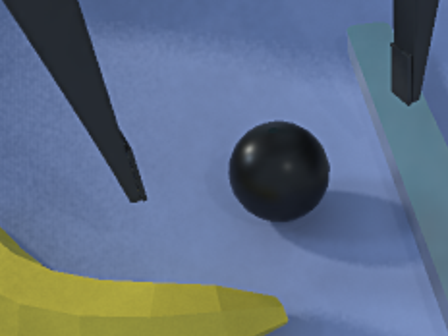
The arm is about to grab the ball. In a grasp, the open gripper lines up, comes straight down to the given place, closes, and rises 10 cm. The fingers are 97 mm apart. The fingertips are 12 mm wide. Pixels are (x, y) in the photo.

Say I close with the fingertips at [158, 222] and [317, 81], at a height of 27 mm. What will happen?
It slips out of the fingers as they lift.
